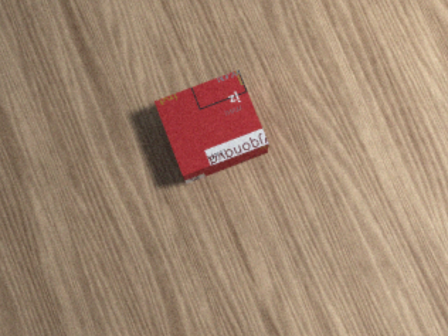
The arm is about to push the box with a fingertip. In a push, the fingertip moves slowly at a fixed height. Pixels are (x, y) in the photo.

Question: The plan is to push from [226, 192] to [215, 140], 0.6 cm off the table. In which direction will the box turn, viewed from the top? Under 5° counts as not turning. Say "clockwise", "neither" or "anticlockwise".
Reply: neither
